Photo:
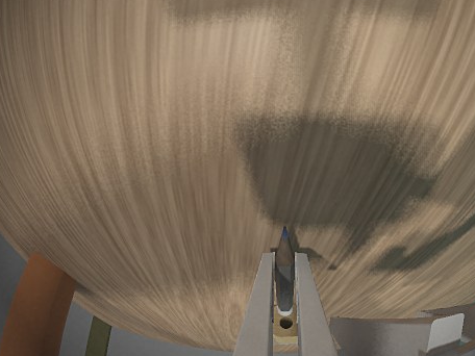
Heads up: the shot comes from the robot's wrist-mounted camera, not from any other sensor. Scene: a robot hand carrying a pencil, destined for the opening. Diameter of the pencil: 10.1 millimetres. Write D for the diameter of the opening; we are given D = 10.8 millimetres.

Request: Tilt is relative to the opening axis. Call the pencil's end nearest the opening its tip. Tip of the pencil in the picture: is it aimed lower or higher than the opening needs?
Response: lower

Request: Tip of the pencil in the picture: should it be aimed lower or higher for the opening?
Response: higher

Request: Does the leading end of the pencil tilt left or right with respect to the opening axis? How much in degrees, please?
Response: Left, 1 degree

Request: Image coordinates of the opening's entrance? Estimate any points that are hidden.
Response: [286, 322]

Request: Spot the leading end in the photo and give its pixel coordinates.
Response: [284, 309]

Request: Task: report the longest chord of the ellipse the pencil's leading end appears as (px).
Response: 12 px

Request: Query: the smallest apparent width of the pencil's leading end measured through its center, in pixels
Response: 10 px

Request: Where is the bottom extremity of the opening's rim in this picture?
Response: [285, 328]

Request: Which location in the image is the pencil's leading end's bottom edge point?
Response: [284, 315]

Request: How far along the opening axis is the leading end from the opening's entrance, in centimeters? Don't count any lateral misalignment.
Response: Hard to tell from nearly end-on: about 3.10 to 5.30 cm. A look from the side would help.

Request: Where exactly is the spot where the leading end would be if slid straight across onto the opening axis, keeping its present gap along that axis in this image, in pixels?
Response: [284, 309]

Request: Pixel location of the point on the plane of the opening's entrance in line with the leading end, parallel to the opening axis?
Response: [286, 322]
